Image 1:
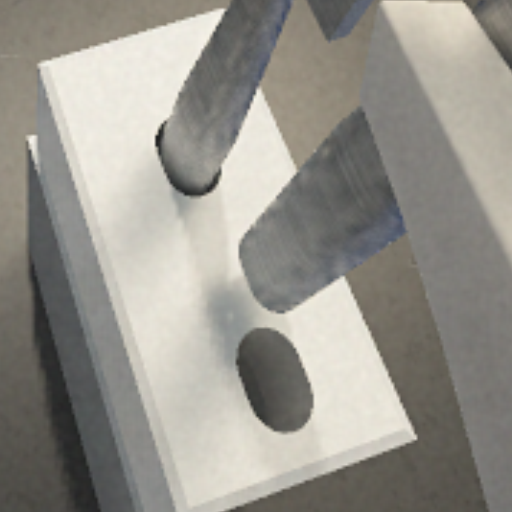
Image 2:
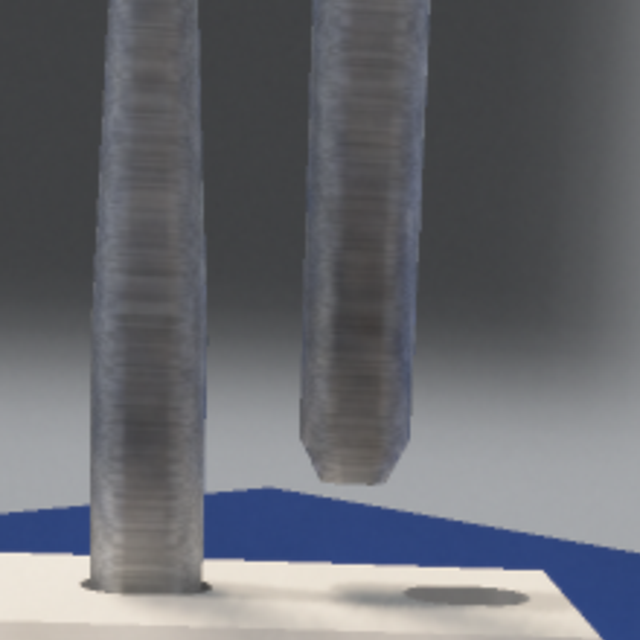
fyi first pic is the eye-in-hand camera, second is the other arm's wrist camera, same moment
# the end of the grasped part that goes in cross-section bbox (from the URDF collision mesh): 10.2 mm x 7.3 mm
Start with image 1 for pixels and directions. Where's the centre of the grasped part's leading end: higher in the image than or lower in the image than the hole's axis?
Higher
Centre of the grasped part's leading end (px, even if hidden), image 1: (264, 273)
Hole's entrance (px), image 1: (274, 378)
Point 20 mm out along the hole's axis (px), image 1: (305, 365)
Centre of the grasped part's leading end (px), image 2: (352, 481)
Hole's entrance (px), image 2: (466, 595)
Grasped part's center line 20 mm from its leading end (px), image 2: (361, 260)
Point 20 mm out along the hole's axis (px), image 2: (479, 380)
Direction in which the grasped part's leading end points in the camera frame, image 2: [-0.05, 0.97, 0.25]
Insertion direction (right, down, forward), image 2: [-0.05, 0.97, 0.25]
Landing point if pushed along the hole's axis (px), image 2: (348, 587)
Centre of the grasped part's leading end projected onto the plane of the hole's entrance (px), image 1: (252, 285)
